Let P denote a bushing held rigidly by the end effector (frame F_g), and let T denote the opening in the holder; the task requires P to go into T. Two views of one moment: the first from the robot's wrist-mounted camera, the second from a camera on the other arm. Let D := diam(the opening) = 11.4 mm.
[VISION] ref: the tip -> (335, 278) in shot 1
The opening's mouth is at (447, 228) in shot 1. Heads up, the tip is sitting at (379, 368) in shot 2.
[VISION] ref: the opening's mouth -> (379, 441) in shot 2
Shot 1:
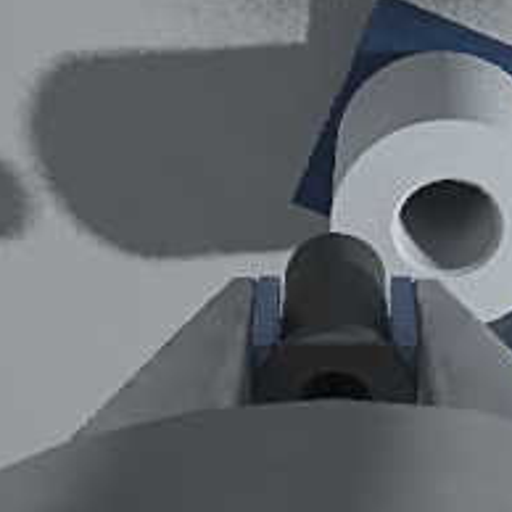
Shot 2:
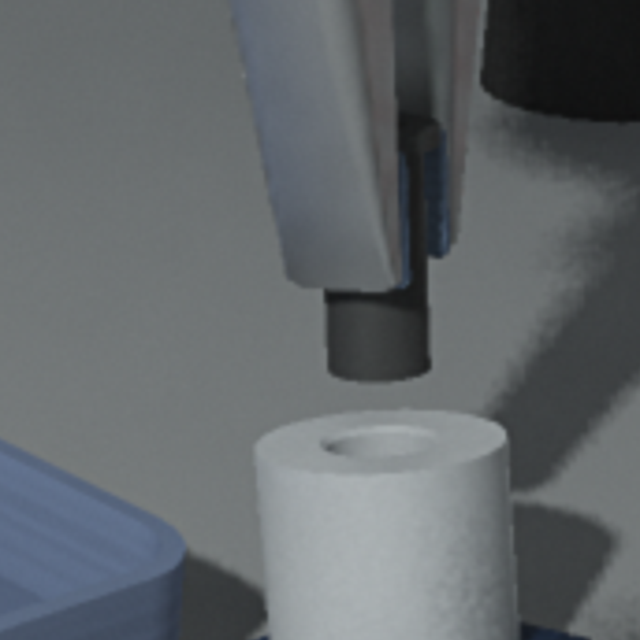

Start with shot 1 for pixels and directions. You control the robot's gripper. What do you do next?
Tilt the bushing's tail end 2° away from the camera, pivoting on its tip. Move the bushing 12.6 mm right and 3.7 mm towards the camera. Then slide it straight in.
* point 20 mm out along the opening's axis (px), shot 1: (455, 315)
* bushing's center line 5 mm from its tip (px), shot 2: (377, 324)
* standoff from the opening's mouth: 4.7 mm
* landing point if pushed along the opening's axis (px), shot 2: (382, 410)
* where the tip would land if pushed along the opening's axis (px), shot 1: (336, 259)
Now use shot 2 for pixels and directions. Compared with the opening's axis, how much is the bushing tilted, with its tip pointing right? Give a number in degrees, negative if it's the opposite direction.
-2
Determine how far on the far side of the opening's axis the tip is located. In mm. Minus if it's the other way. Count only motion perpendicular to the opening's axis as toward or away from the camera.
13.1
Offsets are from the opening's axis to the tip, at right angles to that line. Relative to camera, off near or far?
Far
